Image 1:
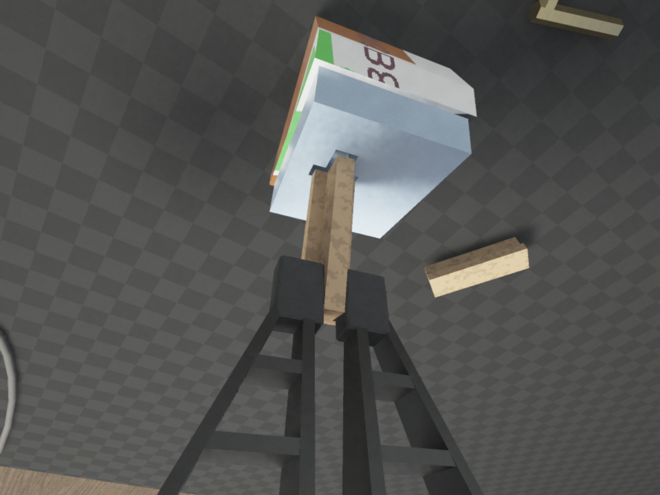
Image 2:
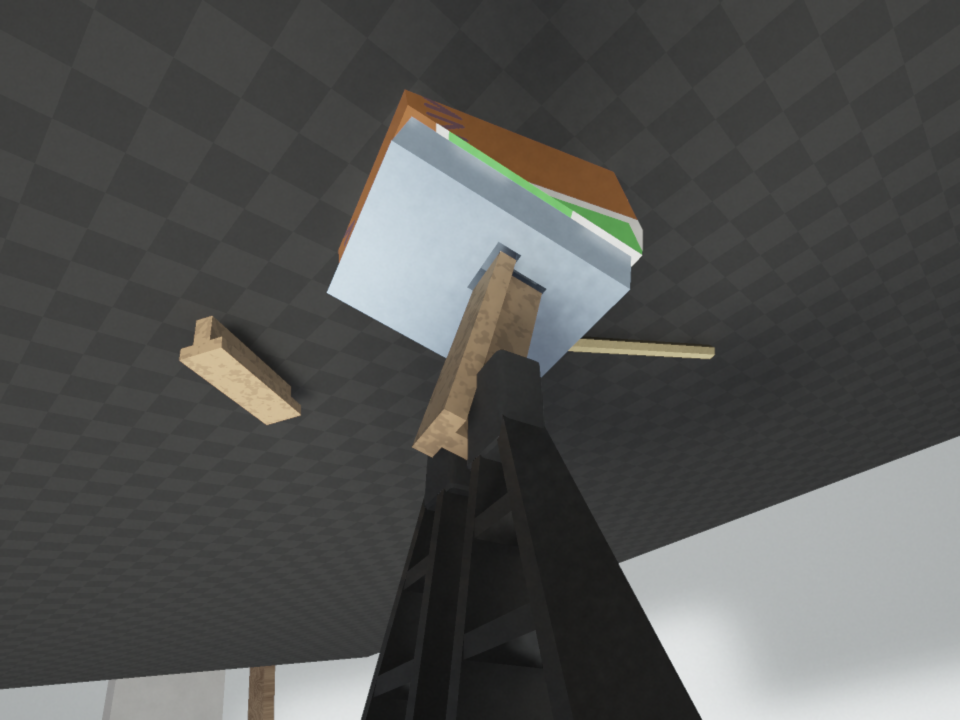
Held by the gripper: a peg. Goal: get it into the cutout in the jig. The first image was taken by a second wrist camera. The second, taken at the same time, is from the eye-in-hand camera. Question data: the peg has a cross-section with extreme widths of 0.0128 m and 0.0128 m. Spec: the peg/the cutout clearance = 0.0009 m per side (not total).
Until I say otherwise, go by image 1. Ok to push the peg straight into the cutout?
Yes. It's lined up and straight, so push it straight in.

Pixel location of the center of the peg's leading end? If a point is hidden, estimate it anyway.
[338, 170]

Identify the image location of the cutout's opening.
[338, 167]

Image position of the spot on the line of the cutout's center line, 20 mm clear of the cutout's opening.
[332, 226]

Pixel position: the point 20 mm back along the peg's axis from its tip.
[333, 229]

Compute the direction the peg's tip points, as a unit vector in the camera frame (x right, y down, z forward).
[0.08, -0.90, 0.43]

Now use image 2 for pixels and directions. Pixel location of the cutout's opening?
[510, 282]

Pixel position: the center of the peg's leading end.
[511, 286]

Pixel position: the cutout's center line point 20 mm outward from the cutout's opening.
[492, 342]

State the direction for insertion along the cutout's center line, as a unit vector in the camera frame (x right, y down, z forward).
[0.22, -0.68, 0.70]

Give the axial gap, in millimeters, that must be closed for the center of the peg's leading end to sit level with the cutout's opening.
1.2 mm

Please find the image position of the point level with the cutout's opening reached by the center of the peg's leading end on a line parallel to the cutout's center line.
[512, 283]

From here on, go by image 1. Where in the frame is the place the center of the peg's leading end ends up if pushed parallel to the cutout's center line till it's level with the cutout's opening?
[338, 166]
